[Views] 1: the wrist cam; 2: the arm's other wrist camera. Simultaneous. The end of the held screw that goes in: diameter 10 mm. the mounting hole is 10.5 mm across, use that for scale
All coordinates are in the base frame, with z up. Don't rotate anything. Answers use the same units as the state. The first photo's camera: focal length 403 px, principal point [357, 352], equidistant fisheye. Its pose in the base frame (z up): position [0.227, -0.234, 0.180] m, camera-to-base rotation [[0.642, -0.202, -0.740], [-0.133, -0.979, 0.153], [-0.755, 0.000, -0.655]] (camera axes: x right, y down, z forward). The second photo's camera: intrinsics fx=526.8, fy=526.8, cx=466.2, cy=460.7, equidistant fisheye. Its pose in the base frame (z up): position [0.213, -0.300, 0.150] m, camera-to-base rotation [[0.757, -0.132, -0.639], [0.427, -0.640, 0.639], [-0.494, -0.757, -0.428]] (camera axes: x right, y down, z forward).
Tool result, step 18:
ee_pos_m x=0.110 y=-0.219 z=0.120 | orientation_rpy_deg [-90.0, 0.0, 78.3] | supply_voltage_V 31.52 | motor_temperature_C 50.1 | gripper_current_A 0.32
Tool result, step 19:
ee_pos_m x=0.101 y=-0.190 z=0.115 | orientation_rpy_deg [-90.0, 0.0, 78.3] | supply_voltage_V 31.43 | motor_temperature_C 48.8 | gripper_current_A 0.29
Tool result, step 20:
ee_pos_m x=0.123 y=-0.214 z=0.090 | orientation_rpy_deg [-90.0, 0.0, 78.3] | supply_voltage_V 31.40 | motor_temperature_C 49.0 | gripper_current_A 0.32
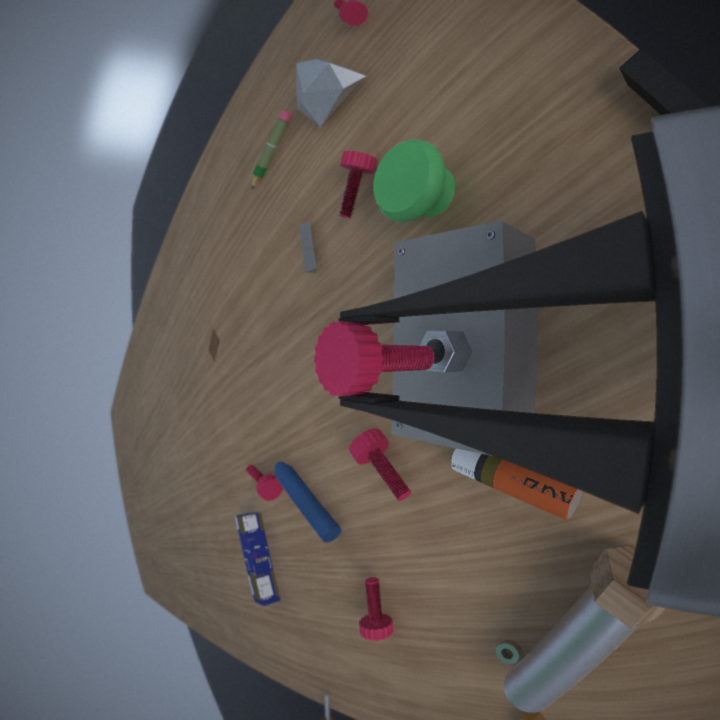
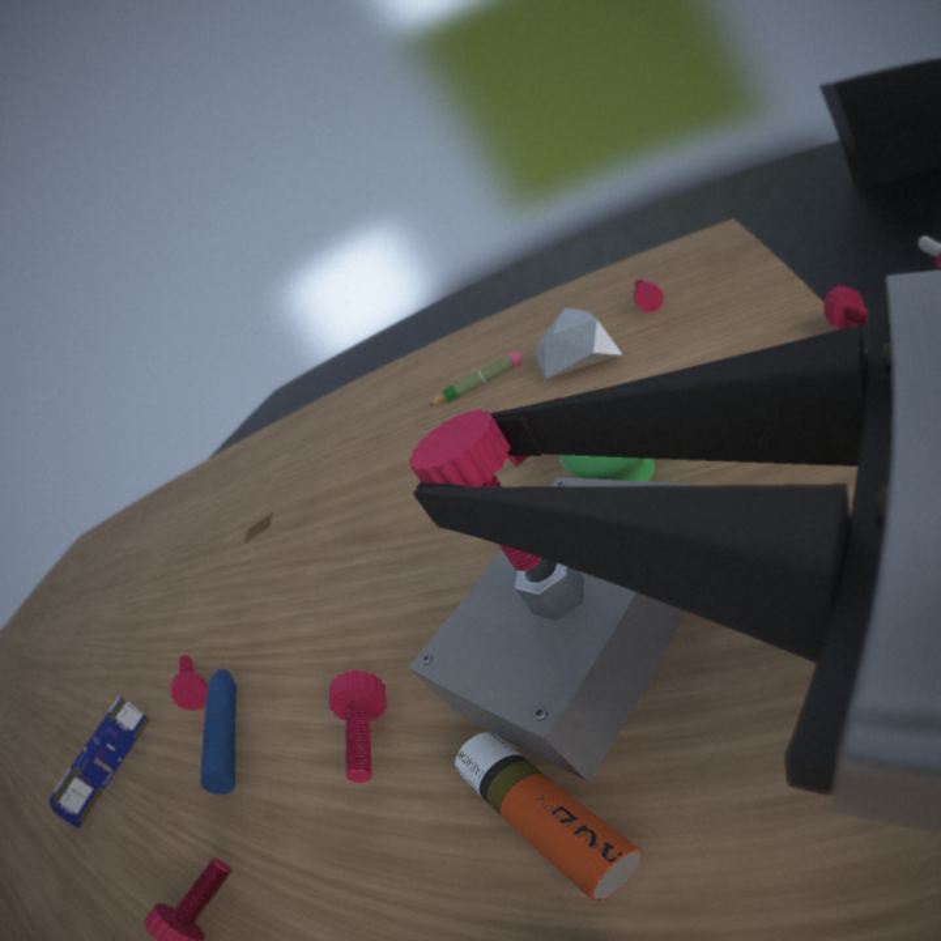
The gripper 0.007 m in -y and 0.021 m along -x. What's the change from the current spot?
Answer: x=-0.021 y=-0.007 z=0.000

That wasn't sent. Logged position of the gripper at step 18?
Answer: x=0.110 y=-0.219 z=0.120

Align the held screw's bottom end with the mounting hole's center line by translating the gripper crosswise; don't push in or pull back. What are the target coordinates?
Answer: x=0.122 y=-0.211 z=0.090
